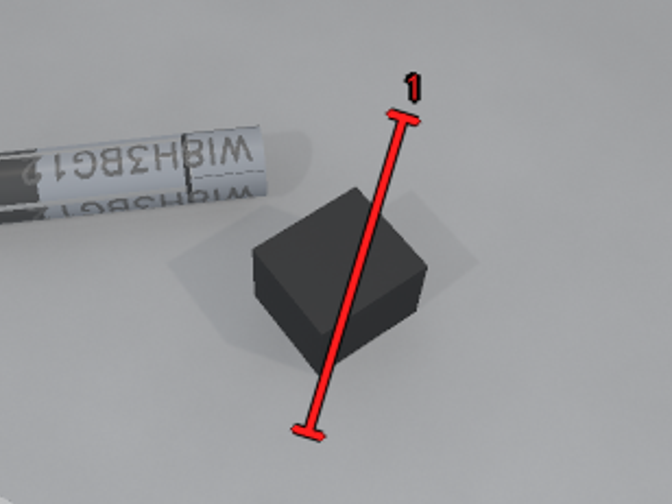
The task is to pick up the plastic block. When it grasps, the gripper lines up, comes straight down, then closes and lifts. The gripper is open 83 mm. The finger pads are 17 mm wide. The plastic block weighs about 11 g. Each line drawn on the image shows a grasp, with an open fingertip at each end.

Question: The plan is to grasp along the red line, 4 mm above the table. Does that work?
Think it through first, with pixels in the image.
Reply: Open fingertips: (308, 432) and (403, 117)
Way in: clear.
The fingers overlap it by 16 mm from their tips.
Width at the pads: 35 mm
Once gripped, the pads press on it head-on.
Weight: about 11 g
Center of mass: (337, 281), 3 mm horizontally from the middle of where it's gripped
The pads can hold that.
Answer: Yes
